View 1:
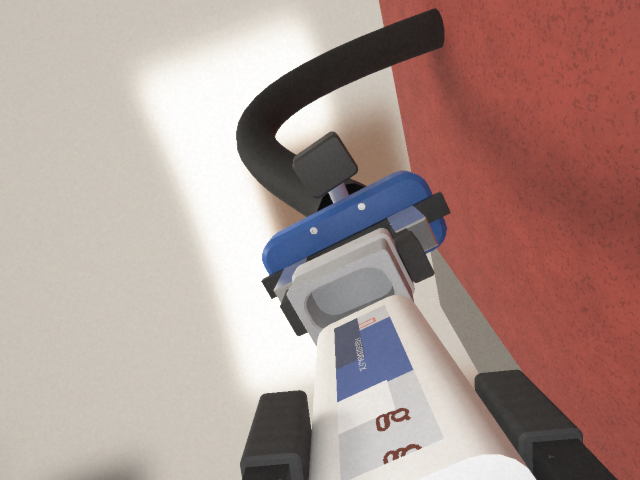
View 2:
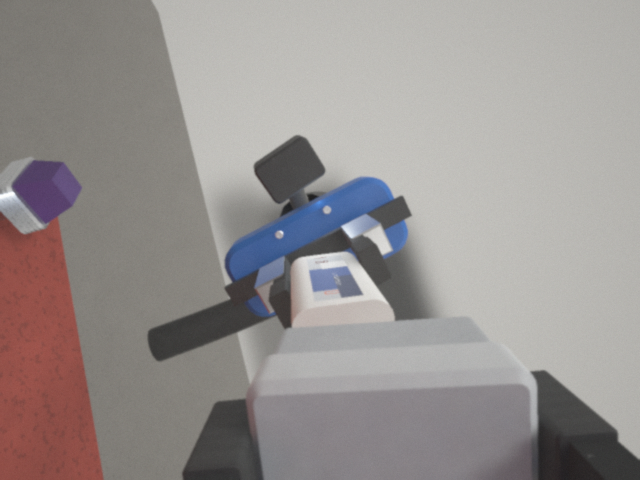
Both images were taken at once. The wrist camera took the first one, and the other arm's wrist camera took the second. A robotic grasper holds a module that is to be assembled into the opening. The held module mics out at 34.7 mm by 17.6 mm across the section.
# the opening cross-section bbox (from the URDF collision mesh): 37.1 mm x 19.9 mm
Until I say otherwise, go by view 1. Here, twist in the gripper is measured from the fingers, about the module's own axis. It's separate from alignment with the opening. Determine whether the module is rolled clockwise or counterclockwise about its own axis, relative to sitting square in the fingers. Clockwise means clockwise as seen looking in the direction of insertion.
Counterclockwise
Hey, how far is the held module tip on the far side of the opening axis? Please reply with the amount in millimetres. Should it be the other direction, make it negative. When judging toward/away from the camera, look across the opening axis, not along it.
-4.9
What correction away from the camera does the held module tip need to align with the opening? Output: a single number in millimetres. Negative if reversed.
4.9
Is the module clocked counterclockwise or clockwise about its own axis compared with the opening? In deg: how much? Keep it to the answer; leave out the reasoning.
0 degrees
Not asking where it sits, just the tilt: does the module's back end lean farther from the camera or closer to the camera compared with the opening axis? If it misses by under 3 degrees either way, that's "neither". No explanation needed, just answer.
Closer
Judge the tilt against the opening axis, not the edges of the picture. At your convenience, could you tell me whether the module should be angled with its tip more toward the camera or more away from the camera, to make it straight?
Toward
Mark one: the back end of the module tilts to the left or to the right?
right
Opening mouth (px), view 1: (349, 301)
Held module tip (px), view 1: (369, 334)
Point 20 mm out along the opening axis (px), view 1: (345, 325)
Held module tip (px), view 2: (344, 328)
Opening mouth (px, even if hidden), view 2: (380, 377)
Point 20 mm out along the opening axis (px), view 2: (375, 342)
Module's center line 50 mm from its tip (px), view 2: (328, 282)
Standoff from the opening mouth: 33.0 mm
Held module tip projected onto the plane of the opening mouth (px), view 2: (340, 380)
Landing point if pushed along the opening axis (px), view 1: (371, 292)
